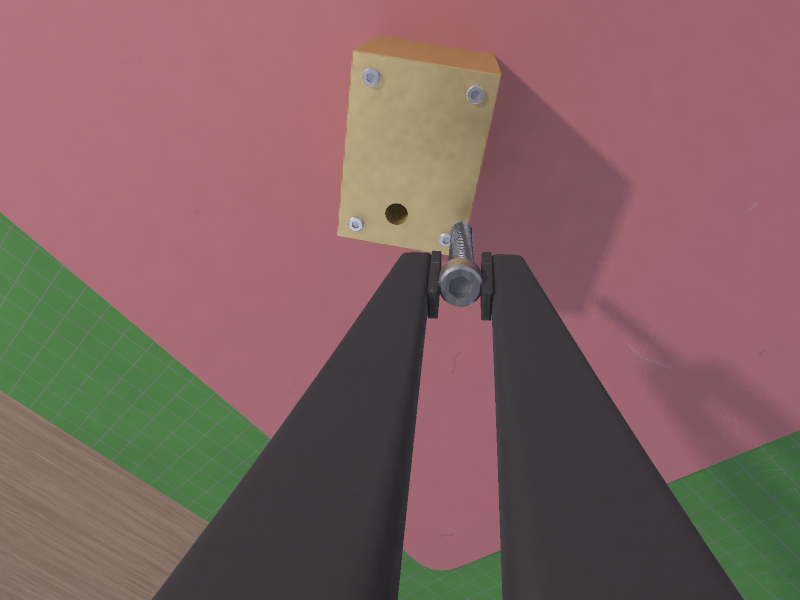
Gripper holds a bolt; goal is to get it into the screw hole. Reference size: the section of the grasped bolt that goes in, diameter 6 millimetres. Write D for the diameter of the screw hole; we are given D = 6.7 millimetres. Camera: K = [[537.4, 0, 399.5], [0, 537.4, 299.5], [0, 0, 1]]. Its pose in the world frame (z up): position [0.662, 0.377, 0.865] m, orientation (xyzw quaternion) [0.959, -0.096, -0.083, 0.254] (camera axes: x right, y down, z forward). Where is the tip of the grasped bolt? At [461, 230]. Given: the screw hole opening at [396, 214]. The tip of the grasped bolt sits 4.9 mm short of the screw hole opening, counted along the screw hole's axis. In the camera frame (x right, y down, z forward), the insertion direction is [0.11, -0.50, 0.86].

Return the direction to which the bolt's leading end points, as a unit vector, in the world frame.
[-0.03, -0.11, -0.99]
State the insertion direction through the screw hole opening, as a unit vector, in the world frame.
[0.00, 0.00, -1.00]
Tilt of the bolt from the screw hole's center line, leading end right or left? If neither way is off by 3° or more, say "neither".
neither
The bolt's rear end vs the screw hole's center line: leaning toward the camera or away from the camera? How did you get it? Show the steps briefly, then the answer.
Leading end at [461, 230]
30 mm back along its center line: [460, 267]
If it were straight, that would be at [460, 280]
The difference has a component of 13.4 px toward the camera
At about 3.86 px/mm, that's 13.4 / 3.86 = 3.5 mm
Its rear end leans asin(3.5 / 30) = 7° that way, so its leading end points away from the camera
Answer: Toward
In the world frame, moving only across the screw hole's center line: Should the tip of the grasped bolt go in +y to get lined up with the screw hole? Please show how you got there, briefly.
Move right ≈ -19.1 mm, along [0.94, -0.35, 0.00]
Move away from the camera ≈ 0.4 mm, along [-0.35, -0.94, 0.00]
y: -19.1 × -0.35 + 0.4 × -0.94 = 6.3 mm
Answer: Yes
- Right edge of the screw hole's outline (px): [407, 216]
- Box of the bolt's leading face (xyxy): [451, 220, 471, 240]
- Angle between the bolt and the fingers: 13°
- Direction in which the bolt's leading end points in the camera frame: [0.11, -0.40, 0.91]
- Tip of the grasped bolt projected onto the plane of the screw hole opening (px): [461, 223]
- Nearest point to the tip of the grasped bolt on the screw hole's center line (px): [394, 220]
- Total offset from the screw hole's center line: 19.1 mm
